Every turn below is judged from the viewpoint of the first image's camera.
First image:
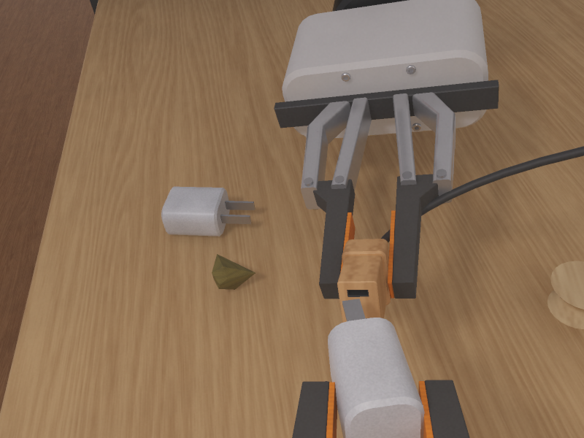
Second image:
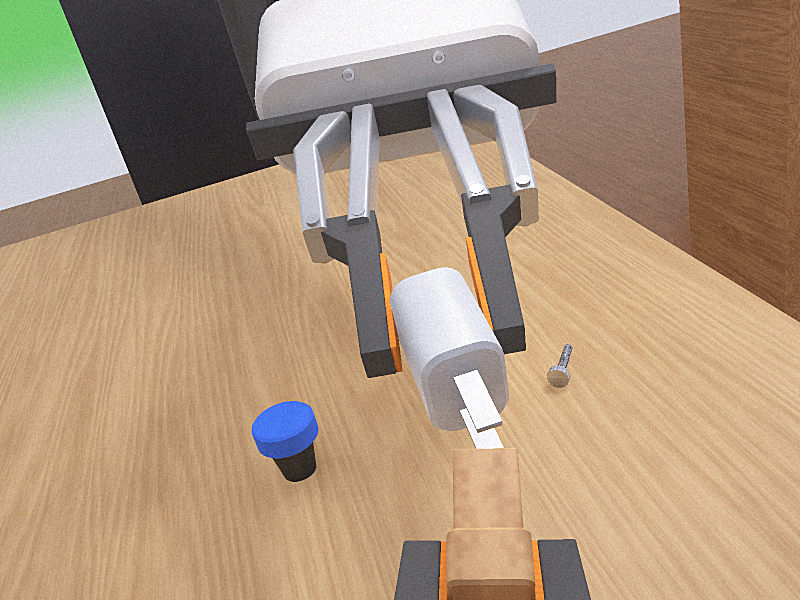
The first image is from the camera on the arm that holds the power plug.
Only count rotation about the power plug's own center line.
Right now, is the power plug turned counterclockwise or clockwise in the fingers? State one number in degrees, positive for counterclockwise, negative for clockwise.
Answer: -1
